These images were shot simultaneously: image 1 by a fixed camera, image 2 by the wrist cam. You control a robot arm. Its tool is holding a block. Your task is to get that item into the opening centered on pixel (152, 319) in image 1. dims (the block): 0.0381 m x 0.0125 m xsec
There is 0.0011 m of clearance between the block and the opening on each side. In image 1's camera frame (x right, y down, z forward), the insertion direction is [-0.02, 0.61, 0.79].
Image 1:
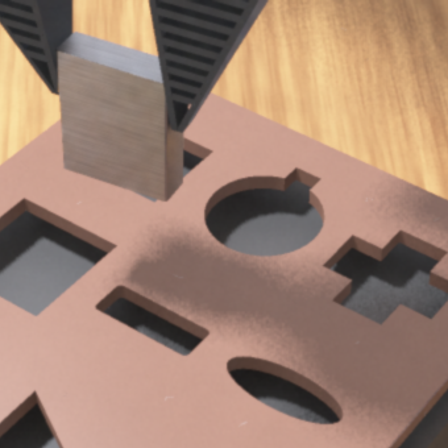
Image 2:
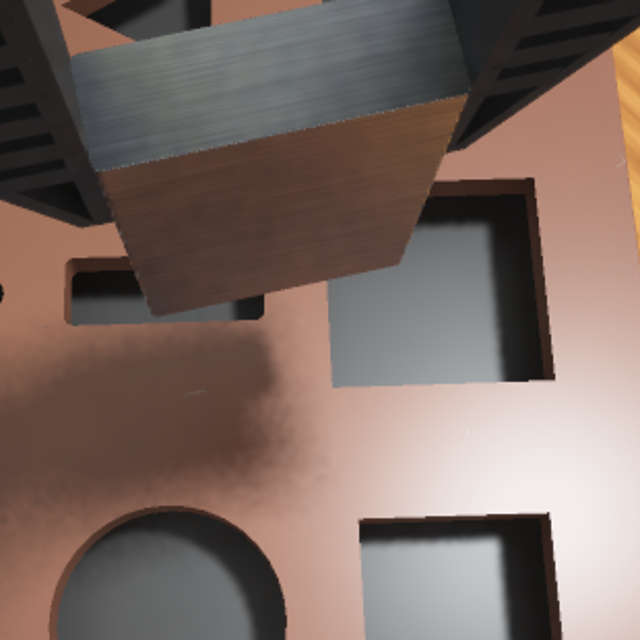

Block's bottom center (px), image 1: [123, 175]
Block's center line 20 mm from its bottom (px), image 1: [122, 122]
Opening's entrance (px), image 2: [164, 288]
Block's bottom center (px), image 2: [268, 251]
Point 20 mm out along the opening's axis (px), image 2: [150, 239]
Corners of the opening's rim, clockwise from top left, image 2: [64, 258], [262, 252], [265, 319], [63, 326]
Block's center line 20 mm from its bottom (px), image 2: [269, 187]
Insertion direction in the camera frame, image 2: [0.00, 0.20, 0.98]
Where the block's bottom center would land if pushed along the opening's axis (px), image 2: [268, 354]
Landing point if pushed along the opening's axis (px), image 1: [131, 271]
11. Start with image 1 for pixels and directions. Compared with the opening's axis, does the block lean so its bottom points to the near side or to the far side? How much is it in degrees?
3° to the near side
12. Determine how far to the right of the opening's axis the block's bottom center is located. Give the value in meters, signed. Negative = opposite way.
-0.0056
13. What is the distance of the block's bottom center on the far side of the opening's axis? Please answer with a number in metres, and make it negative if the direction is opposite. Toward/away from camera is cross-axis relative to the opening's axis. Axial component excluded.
0.0246
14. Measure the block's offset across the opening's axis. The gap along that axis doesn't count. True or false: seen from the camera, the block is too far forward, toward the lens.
False
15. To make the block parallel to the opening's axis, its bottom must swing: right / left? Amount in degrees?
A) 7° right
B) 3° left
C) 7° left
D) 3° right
D
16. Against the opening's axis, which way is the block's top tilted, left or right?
Right
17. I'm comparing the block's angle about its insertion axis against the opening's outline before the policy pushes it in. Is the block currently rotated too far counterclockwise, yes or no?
Yes.
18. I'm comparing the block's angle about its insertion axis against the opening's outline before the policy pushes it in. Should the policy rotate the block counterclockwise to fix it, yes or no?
No.
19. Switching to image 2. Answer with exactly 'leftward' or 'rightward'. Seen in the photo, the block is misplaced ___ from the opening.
rightward
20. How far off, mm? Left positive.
-18.6 mm
